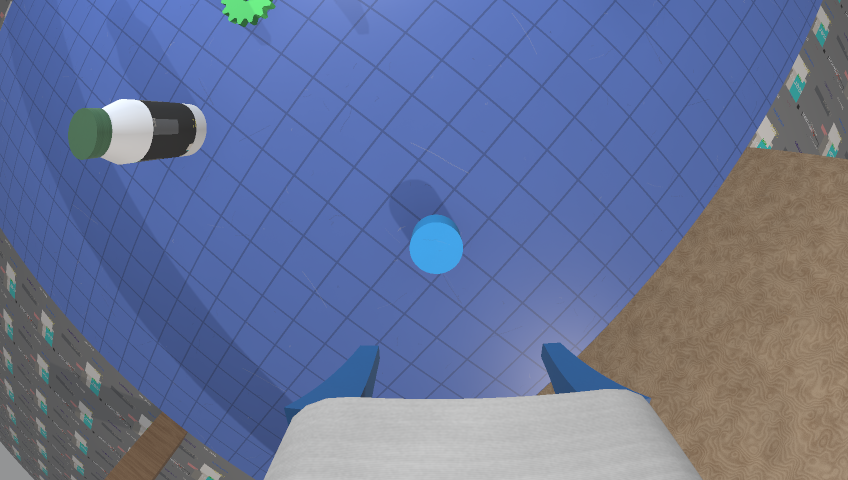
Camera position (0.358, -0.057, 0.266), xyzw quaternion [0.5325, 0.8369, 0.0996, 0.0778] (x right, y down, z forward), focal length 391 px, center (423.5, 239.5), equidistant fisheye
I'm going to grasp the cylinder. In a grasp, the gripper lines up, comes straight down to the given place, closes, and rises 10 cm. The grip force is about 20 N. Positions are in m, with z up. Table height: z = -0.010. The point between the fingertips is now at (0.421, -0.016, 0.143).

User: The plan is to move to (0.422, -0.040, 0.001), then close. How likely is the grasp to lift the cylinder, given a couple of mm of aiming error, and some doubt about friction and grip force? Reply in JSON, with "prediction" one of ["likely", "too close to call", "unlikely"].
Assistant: {"prediction": "too close to call"}
